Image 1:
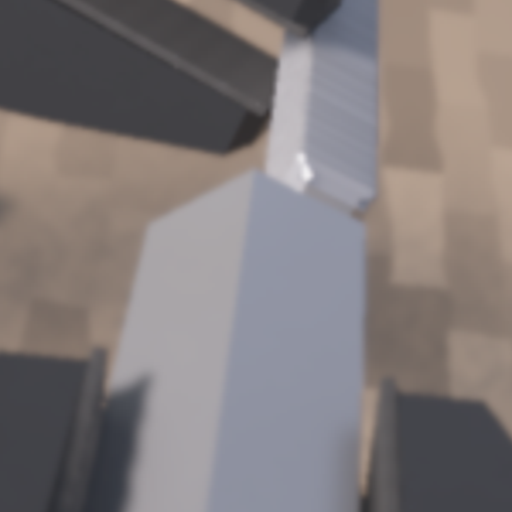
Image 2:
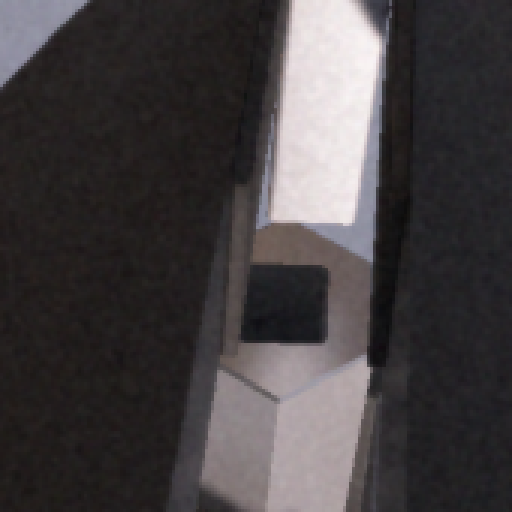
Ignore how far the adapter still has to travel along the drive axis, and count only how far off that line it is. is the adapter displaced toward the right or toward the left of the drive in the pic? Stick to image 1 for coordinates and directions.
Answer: toward the left
